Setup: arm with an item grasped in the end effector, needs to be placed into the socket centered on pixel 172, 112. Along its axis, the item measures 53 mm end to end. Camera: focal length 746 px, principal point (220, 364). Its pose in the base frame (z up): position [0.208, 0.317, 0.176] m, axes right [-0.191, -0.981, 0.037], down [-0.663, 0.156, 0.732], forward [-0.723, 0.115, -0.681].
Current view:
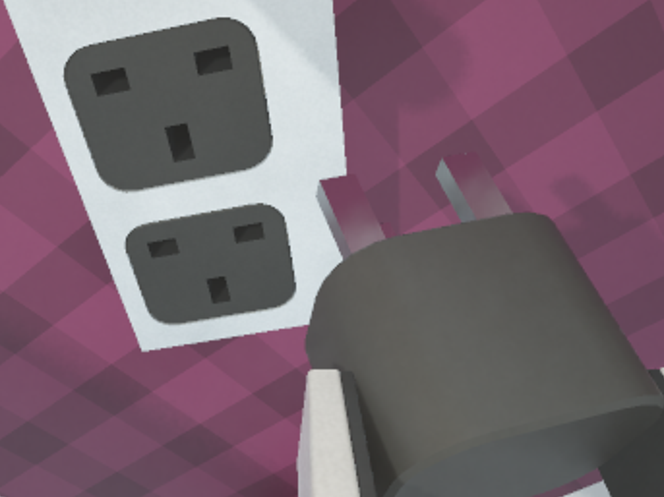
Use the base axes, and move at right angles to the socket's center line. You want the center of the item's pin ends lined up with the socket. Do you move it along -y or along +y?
+y
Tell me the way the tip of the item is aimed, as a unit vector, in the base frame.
[0.26, 0.18, -0.95]
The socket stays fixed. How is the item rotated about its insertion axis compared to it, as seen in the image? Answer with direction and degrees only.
clockwise 11 degrees
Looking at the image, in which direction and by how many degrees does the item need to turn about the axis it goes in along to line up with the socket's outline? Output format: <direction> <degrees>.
counterclockwise 11
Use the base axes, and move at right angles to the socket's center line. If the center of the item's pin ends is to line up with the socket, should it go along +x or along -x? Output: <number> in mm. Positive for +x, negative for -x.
+5.7
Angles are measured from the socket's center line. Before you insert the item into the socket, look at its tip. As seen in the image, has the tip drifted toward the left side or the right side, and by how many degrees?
The left side, 10 degrees
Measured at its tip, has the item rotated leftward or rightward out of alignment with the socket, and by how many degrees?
Leftward, 10°
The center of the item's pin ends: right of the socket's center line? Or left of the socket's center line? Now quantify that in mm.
right, 38.2 mm
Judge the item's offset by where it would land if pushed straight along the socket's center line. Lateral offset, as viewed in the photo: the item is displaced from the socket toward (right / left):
Right
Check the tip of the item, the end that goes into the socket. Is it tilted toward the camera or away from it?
Toward the camera
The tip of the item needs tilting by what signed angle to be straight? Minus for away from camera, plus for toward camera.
-15°
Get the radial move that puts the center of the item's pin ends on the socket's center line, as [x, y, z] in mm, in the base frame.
[5.7, 38.1, 0.0]
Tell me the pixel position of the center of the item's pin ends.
(382, 209)
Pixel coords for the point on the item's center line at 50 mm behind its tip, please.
(504, 457)
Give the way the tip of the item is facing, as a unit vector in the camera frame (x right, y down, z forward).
[-0.26, -0.84, 0.48]
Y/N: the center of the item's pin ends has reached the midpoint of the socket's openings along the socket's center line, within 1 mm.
no
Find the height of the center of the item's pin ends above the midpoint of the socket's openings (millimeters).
39.5 mm
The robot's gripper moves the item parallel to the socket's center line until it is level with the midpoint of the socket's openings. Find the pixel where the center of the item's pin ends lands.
(349, 102)
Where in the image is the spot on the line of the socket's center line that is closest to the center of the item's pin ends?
(170, 221)
